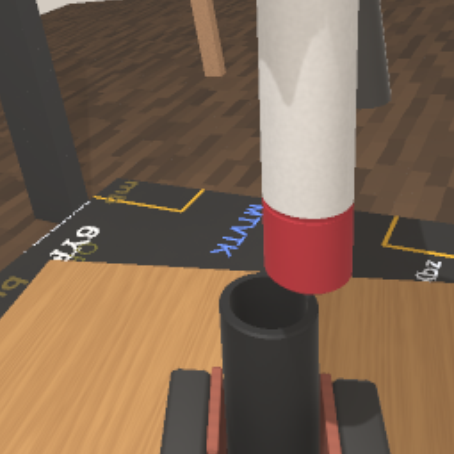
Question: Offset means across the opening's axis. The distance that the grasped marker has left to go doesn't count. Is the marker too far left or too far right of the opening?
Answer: right

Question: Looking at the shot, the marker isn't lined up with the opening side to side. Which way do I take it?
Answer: Left

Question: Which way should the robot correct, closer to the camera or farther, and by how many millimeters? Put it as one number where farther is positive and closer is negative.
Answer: +8 mm

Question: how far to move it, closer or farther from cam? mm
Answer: farther, 8 mm

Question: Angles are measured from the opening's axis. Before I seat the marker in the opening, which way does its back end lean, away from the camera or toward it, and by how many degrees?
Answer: Toward the camera, by 2 degrees.
